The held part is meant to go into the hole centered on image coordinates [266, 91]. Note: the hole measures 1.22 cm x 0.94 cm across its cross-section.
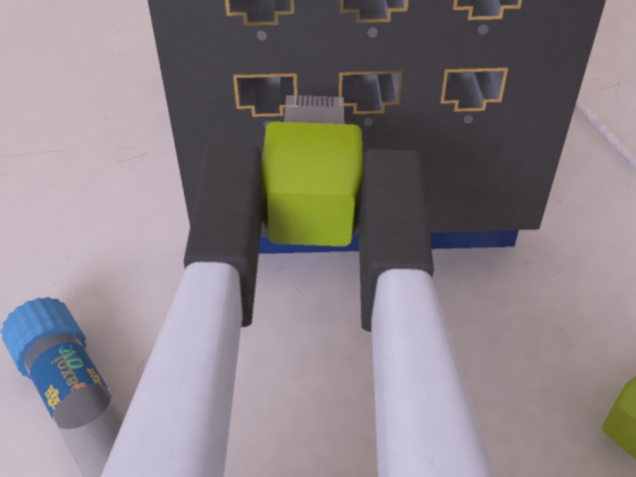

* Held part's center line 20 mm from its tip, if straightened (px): (317, 170)
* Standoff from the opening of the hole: 9.8 mm
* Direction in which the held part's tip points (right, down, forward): [0.02, -0.69, 0.72]

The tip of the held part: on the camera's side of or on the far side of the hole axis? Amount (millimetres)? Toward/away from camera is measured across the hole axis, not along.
2.0 mm to the camera's side

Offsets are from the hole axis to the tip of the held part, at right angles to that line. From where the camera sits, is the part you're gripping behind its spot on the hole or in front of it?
In front
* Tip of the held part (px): (314, 109)
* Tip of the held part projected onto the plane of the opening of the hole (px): (313, 83)

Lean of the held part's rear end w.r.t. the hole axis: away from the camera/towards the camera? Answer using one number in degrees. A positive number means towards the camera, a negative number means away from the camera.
1
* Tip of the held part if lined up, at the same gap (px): (264, 117)

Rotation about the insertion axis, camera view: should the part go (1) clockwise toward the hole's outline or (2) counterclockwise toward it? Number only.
2

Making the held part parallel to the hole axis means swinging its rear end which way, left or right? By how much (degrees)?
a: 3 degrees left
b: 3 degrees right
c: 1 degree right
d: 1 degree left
b
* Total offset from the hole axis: 10.5 mm
